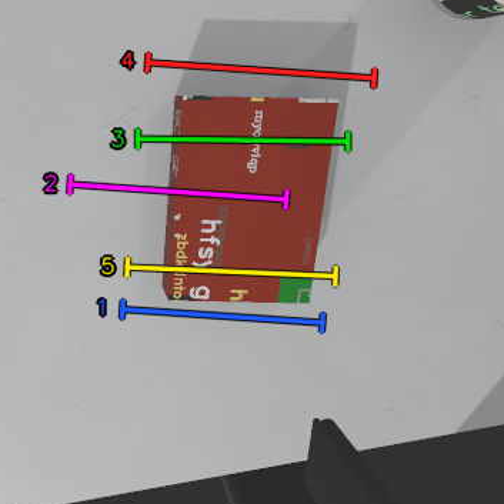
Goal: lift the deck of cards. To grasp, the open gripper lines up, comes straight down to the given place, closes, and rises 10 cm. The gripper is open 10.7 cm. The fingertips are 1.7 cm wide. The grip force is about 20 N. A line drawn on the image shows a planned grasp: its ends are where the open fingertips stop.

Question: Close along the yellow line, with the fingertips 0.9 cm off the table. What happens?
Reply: It's held firmly, and lifts cleanly.
